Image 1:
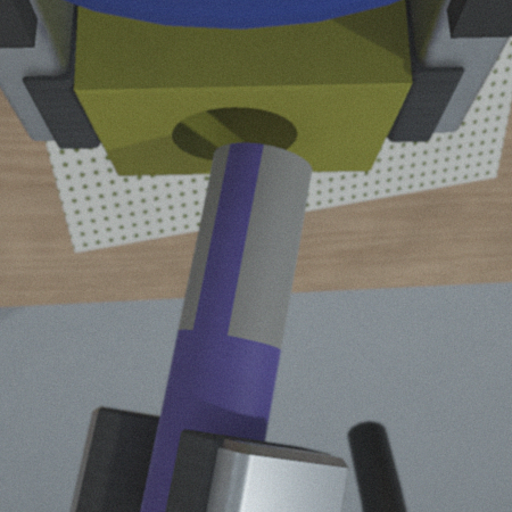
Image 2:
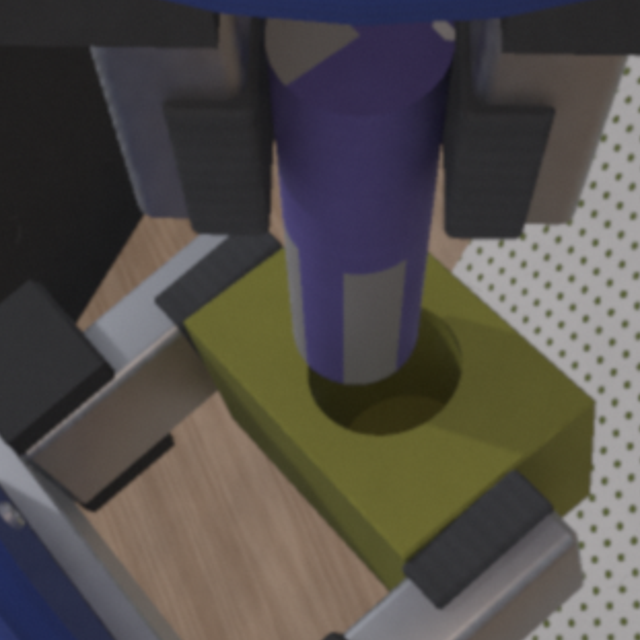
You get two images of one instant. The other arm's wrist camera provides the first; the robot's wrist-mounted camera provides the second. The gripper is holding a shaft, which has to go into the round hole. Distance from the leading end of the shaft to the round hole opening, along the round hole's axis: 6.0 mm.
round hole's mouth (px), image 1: [234, 137]
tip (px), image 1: [262, 163]
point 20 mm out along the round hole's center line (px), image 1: [235, 233]
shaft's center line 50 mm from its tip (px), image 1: [214, 421]
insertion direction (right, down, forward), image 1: [-0.01, -0.97, 0.24]
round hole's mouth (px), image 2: [384, 366]
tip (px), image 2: [355, 326]
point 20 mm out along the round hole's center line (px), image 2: [366, 295]
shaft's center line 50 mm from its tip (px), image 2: [358, 139]
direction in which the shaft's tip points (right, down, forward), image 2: [-0.01, 0.32, 0.95]
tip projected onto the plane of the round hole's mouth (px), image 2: [361, 347]
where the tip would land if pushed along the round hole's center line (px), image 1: [262, 135]
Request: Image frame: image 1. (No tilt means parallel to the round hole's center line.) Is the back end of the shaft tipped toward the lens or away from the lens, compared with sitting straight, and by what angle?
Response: Away from the lens, 2°
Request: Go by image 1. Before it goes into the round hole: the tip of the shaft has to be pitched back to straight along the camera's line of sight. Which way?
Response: Away from the lens
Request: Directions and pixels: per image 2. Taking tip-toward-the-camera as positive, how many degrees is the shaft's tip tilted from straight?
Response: -9 degrees
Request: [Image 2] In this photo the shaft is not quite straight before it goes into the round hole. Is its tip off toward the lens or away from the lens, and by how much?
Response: Away from the lens, 9°
